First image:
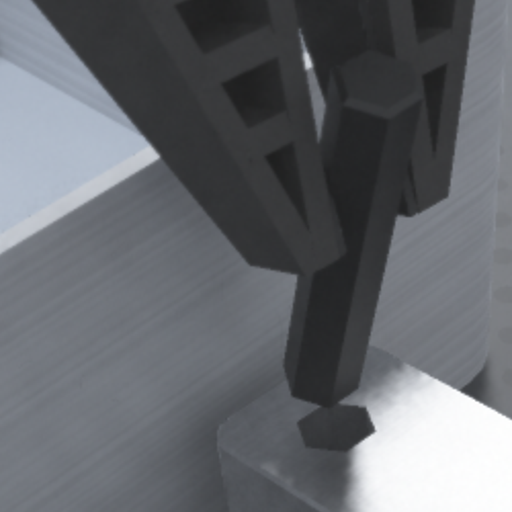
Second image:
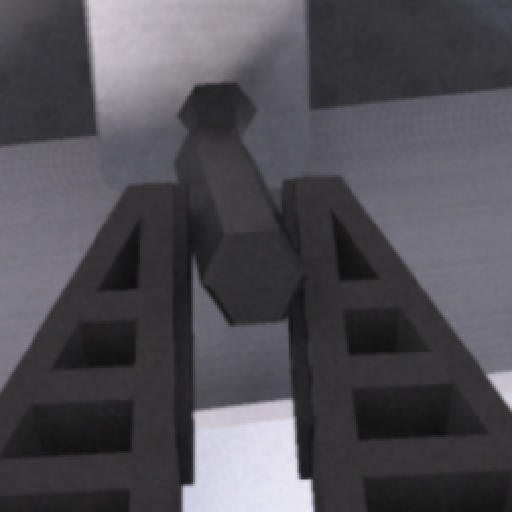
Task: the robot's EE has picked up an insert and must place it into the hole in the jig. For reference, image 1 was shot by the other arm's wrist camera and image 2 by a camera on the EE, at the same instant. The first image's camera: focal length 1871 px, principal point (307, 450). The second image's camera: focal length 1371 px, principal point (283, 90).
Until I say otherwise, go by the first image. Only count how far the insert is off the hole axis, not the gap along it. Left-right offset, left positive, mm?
1 mm
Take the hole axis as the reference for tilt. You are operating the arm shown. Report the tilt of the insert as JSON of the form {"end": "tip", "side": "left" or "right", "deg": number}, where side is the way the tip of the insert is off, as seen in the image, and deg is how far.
{"end": "tip", "side": "left", "deg": 10}
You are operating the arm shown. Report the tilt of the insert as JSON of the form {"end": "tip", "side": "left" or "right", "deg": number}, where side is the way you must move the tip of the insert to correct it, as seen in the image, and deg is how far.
{"end": "tip", "side": "right", "deg": 10}
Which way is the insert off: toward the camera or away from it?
Away from the camera, 3 mm.
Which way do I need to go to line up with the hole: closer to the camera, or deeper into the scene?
Closer to the camera.
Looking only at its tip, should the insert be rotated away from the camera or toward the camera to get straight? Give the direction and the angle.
Toward the camera, 17°
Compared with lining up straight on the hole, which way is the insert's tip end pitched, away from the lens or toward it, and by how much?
Away from the lens, 17°
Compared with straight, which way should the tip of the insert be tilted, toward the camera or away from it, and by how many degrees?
Toward the camera, 17°
